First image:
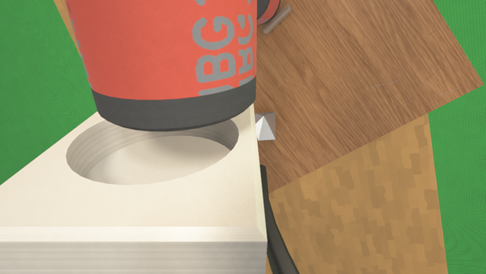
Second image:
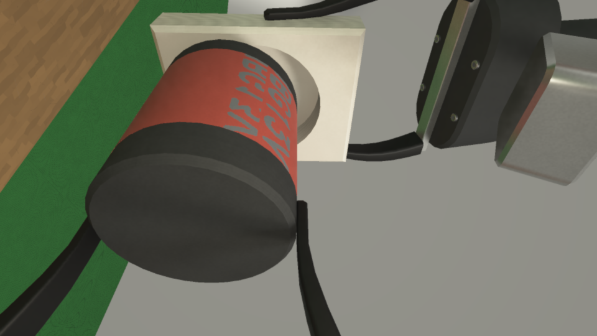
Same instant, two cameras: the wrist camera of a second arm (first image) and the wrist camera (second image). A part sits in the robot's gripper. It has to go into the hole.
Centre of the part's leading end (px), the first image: (181, 100)
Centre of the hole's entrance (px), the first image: (159, 134)
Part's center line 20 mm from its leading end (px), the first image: (175, 52)
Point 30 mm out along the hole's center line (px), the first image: (146, 59)
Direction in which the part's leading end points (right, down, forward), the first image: [0.01, 0.88, 0.47]
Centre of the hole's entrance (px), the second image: (259, 106)
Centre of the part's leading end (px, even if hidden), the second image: (232, 103)
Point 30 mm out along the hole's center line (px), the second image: (253, 140)
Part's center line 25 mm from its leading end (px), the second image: (223, 133)
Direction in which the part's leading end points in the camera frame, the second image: [0.00, -0.68, 0.73]
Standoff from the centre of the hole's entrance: 10.6 mm
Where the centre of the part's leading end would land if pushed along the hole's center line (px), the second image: (235, 92)
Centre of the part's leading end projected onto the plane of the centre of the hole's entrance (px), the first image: (184, 122)
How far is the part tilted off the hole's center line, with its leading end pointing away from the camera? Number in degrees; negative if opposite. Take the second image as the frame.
-1
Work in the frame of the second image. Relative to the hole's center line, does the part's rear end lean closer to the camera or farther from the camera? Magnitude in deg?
1° farther
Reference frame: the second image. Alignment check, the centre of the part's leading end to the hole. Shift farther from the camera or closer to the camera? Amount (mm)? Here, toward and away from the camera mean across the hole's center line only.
4.1 mm farther
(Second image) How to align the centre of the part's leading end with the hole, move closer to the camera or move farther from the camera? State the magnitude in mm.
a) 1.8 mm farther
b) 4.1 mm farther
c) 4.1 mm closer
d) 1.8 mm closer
b
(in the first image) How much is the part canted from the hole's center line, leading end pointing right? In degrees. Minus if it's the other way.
1
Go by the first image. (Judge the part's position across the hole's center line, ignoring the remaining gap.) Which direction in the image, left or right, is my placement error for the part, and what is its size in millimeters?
Right, 11.0 mm
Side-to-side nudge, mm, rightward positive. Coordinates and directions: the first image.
-11.0 mm
